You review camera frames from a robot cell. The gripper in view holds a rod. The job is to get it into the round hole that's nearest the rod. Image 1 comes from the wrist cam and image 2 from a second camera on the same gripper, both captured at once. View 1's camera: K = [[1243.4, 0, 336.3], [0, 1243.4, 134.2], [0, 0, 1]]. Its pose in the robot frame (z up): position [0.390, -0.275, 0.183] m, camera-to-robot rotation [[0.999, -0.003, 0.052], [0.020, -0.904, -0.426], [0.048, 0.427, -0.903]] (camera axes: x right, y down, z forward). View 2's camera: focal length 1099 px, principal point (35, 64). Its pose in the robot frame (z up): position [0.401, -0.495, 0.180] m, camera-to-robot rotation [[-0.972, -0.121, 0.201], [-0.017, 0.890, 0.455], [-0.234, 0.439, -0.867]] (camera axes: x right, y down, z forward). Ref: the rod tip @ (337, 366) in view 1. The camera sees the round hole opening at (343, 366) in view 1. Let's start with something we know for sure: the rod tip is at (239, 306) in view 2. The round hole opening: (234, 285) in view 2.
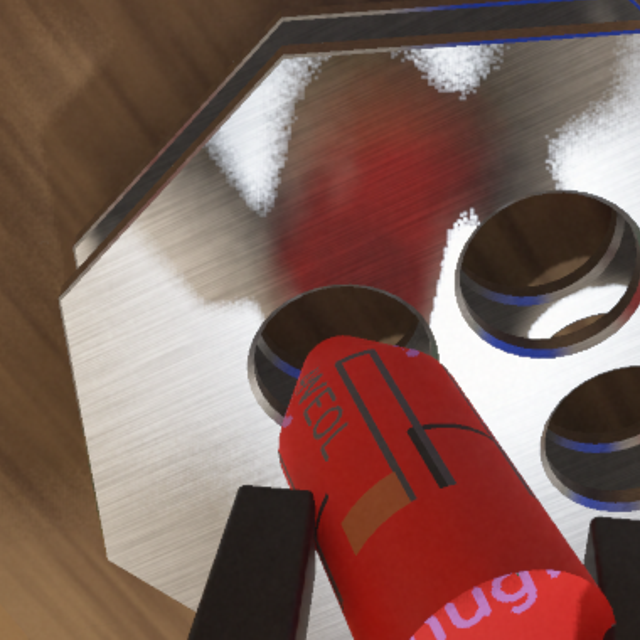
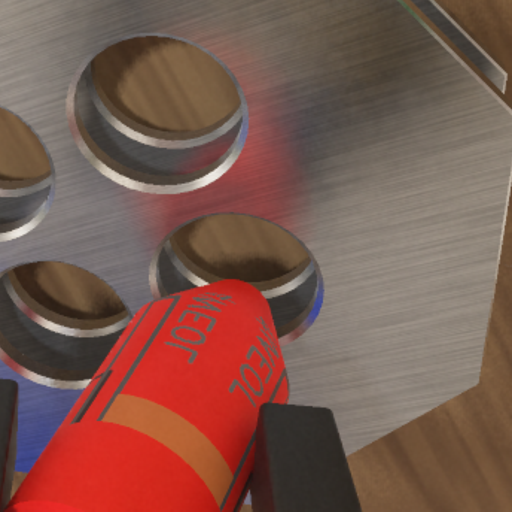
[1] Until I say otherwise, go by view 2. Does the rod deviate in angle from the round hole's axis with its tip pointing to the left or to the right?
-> right
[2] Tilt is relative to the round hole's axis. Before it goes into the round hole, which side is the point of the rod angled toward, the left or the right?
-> It's angled toward the right.
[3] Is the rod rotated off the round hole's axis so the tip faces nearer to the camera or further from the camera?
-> nearer
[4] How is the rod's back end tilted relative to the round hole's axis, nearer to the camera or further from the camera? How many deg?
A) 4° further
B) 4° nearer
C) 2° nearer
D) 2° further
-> D
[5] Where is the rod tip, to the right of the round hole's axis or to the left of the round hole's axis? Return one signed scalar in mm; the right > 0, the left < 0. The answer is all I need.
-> +1
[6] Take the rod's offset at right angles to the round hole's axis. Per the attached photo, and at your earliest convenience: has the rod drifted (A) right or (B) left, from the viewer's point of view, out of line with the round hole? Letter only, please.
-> A
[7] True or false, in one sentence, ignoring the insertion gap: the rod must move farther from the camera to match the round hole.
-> False, it must not move farther from the camera.
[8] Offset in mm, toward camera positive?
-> -2 mm
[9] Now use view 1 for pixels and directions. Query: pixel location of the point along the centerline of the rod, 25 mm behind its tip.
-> (397, 476)
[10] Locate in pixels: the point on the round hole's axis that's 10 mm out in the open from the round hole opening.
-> (347, 409)
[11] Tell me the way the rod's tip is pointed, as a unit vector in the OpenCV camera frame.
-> [-0.30, -0.39, 0.87]
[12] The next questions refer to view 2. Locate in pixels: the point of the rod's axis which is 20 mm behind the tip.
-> (194, 387)
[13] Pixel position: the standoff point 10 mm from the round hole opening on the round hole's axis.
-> (229, 325)
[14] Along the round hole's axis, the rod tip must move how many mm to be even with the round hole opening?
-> 3 mm
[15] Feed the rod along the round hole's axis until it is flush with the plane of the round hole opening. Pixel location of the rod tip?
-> (240, 295)
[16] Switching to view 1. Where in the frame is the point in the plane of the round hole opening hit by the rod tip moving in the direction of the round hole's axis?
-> (336, 355)
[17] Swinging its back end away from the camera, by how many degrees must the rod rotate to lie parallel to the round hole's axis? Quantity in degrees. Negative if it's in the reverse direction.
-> 0
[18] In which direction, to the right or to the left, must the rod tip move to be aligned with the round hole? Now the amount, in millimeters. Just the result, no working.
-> 1 mm right
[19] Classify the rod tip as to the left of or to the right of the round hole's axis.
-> left
